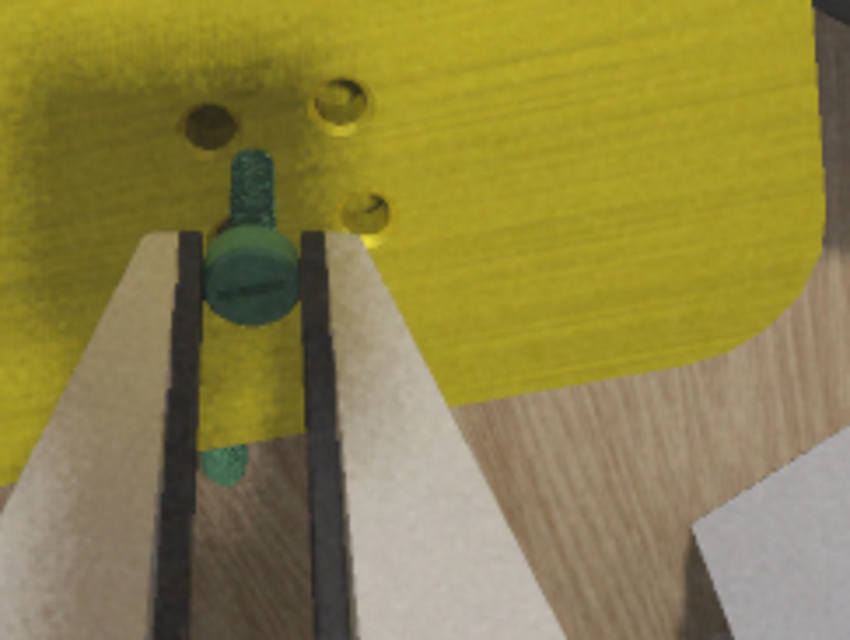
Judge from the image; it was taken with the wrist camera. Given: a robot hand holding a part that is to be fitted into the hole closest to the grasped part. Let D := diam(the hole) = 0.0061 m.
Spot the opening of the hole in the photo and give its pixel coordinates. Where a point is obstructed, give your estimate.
(209, 132)
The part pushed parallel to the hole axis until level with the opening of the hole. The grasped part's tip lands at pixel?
(252, 132)
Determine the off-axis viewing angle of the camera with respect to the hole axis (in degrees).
30.5°
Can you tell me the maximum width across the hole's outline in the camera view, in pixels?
52 px
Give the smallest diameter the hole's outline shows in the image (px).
45 px
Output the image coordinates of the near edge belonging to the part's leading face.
(253, 147)
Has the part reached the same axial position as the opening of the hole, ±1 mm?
no
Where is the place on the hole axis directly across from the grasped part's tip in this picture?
(207, 164)
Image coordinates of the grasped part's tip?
(252, 165)
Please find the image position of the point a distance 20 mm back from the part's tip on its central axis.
(251, 290)
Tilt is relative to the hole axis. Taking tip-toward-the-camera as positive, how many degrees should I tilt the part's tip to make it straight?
-2.9 degrees
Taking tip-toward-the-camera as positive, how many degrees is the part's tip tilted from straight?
2.9 degrees
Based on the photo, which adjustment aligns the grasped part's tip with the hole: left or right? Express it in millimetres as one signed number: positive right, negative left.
-5.0
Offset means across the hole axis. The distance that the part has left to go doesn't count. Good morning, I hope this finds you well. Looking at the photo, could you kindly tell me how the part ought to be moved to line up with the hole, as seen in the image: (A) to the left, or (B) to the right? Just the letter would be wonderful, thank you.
A
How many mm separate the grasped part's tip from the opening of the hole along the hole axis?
7.0 mm
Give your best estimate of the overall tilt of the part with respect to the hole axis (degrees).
2.9°
